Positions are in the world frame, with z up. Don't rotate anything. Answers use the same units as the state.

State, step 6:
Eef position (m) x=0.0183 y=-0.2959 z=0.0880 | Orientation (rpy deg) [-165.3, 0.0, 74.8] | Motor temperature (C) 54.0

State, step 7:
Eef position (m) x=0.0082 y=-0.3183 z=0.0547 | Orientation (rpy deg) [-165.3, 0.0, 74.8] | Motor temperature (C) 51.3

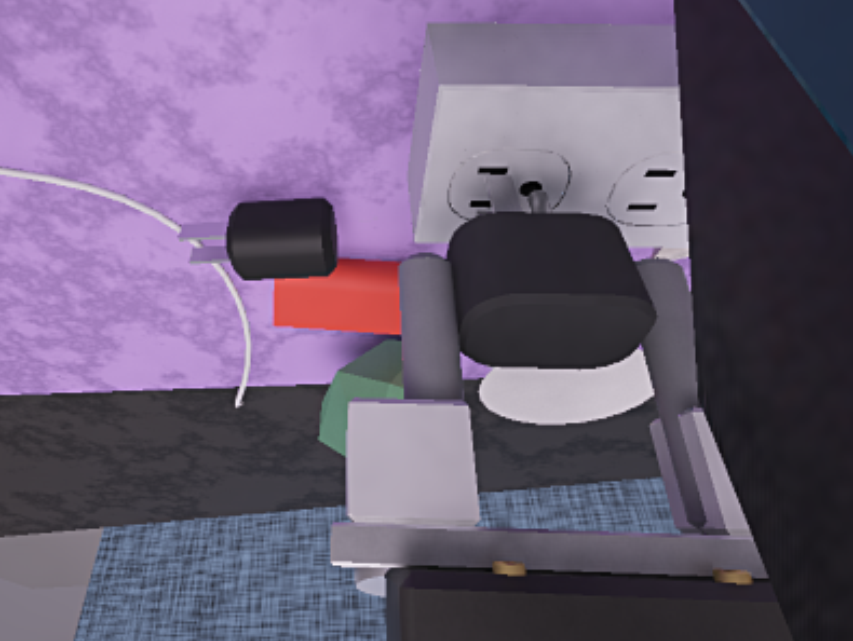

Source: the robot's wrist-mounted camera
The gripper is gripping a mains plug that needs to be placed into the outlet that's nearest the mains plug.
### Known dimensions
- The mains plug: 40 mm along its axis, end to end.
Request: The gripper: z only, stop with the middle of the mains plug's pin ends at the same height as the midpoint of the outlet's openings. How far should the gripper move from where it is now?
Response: x=0.0000 y=0.0000 z=-0.0040
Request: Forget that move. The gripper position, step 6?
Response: x=0.0183 y=-0.2959 z=0.0880
